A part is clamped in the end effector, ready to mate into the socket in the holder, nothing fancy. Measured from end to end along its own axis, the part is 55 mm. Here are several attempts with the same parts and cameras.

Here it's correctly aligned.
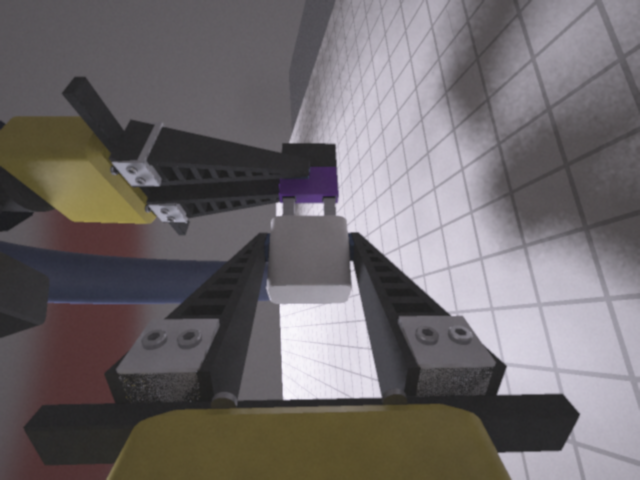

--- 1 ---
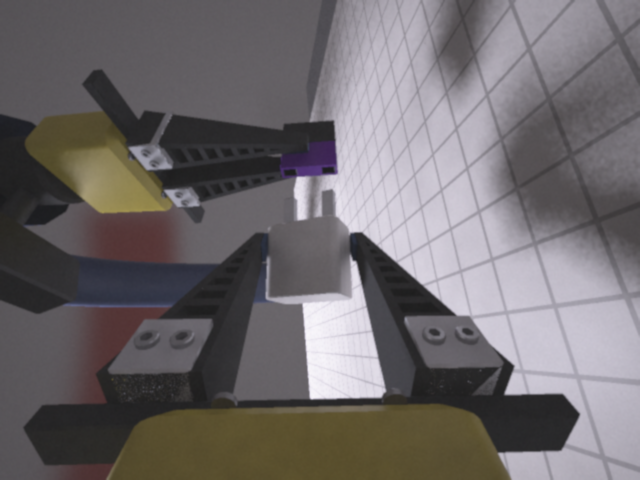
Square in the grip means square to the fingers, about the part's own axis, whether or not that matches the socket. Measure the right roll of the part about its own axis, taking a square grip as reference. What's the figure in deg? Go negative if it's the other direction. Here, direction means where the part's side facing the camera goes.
-24

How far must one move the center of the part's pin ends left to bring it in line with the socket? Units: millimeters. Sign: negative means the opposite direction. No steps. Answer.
0

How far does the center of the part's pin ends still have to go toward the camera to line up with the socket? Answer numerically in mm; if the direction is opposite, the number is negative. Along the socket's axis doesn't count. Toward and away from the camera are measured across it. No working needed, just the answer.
-2
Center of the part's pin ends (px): (309, 195)
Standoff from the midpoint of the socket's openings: 20 mm

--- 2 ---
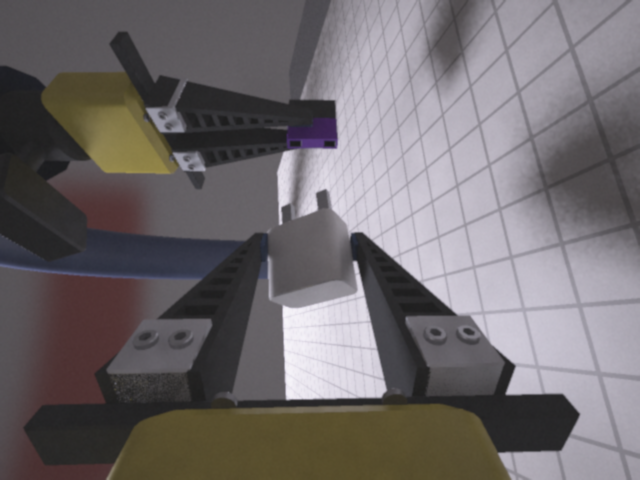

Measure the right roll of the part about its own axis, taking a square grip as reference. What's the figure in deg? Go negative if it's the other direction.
-29

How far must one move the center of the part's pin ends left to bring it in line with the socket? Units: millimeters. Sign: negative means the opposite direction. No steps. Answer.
-5

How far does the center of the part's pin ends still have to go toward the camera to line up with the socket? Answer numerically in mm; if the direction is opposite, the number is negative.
-5
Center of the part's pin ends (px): (304, 199)
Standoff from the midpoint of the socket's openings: 49 mm

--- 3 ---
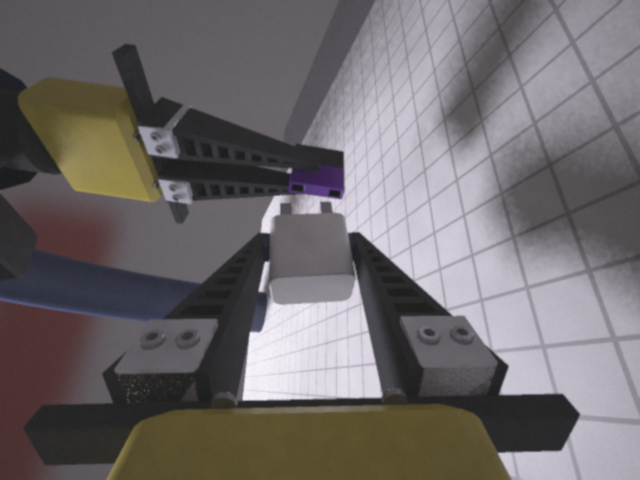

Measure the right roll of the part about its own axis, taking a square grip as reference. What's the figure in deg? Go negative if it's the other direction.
1

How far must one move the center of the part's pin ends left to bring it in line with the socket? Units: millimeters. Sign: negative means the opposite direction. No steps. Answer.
-6

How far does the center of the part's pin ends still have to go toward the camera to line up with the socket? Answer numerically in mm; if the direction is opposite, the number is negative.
-1
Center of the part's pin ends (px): (305, 204)
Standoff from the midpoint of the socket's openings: 13 mm

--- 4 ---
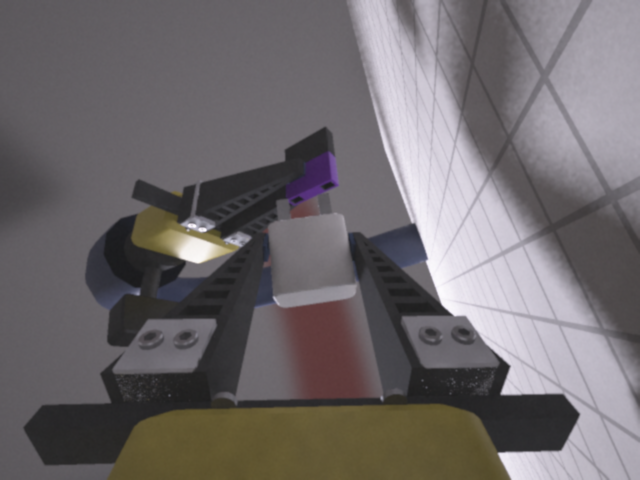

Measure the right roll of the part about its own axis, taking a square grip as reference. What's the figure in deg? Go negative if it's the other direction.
-4

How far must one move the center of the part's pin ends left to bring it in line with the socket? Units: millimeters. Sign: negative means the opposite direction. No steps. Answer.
-5

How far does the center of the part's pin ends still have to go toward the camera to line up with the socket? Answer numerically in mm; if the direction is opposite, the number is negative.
-9
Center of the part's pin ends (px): (302, 198)
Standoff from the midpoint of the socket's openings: 9 mm

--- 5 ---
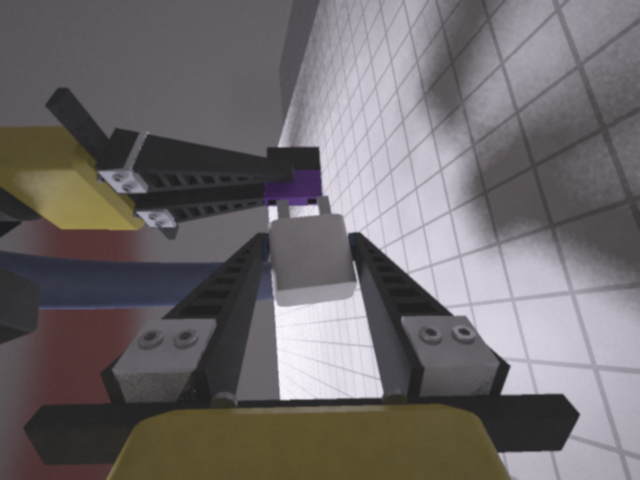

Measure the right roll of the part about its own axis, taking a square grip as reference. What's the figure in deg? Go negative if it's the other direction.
0

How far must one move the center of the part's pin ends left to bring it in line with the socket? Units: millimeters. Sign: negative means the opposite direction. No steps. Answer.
5

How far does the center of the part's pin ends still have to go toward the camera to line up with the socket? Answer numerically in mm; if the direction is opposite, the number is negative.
-5
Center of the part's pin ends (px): (302, 199)
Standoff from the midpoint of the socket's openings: 2 mm

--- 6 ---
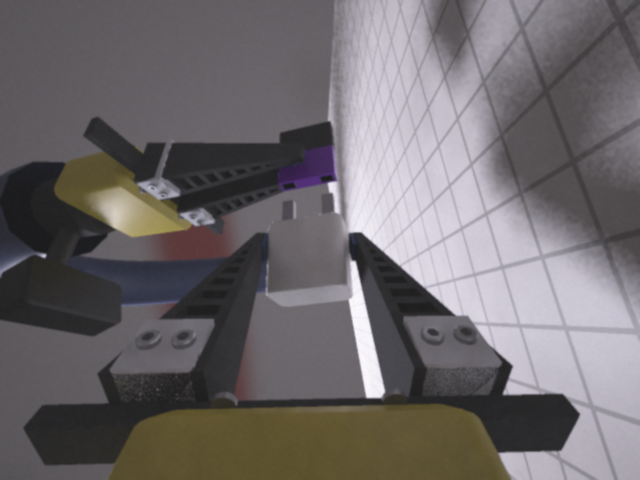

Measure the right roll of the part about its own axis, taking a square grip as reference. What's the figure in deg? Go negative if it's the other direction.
-16

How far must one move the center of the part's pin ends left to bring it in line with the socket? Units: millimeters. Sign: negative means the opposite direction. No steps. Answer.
0

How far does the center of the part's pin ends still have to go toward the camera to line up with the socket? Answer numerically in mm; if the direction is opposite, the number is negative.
0
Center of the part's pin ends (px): (308, 198)
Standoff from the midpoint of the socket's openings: 11 mm

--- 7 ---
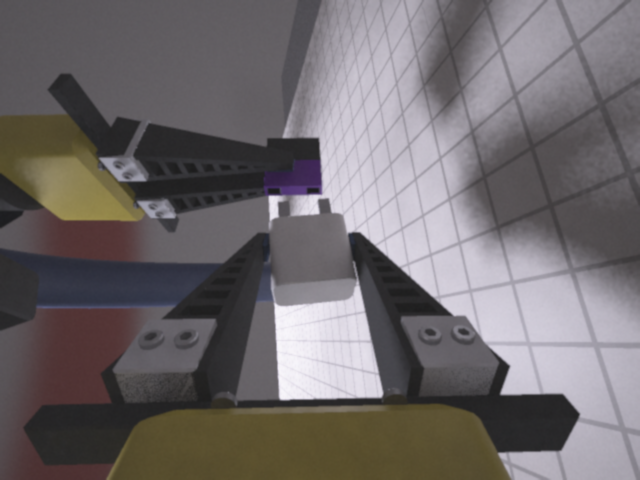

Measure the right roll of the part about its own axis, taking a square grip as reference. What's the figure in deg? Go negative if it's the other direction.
0

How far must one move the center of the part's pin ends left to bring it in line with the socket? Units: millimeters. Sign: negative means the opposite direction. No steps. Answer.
5
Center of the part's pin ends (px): (303, 201)
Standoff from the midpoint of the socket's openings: 8 mm
